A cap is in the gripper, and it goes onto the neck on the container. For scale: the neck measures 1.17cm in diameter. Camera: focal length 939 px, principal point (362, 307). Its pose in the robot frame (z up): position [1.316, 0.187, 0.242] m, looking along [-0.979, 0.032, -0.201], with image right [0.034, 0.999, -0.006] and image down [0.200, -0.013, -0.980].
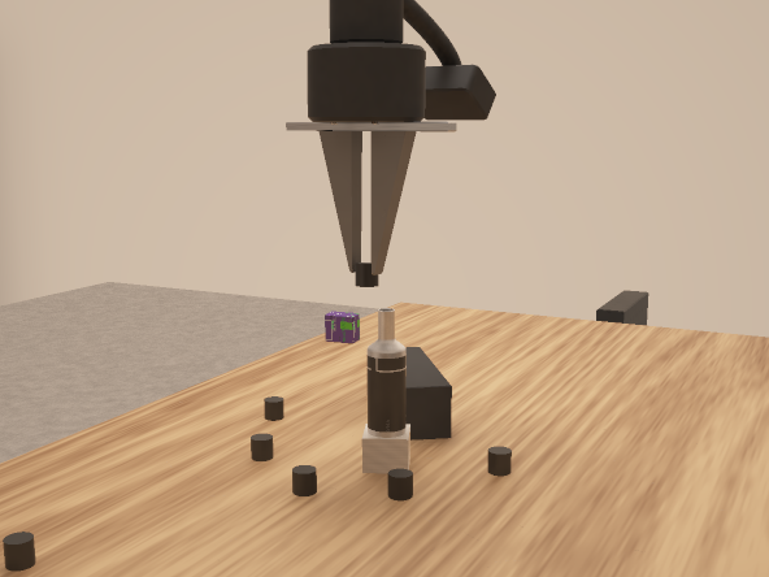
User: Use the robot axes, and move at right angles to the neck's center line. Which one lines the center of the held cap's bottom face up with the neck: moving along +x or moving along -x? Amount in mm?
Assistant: Hard to tell from this view: probably between 12.0 mm -x and 6.0 mm +x. A closer look or another angle would help.
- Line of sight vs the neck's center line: 78°
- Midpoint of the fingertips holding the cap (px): (366, 273)
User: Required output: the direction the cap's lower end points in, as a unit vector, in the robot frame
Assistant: [0.11, -0.01, -0.99]
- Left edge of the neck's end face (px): (378, 309)
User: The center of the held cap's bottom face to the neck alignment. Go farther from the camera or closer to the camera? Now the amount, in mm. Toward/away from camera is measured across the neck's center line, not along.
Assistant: Unclear from this view: probably between 13.0 mm closer and 6.0 mm farther. I'd look again from closer, or from another side.
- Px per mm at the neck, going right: 1.5
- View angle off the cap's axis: 86°
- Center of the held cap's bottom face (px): (367, 286)
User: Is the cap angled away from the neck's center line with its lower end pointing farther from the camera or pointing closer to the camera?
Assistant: Closer
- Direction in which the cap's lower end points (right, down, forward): [0.00, 1.00, 0.10]
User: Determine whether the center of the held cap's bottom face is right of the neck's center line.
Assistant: No
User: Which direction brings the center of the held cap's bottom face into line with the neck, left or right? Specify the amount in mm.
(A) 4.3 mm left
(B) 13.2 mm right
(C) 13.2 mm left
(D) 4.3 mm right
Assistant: B
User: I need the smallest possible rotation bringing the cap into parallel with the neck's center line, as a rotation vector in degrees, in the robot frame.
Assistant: [0, 6, 0]
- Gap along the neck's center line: 16.2 mm
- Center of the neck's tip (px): (386, 309)
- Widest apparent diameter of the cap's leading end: 23 px
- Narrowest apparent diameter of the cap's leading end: 2 px
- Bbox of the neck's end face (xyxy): [378, 308, 395, 311]
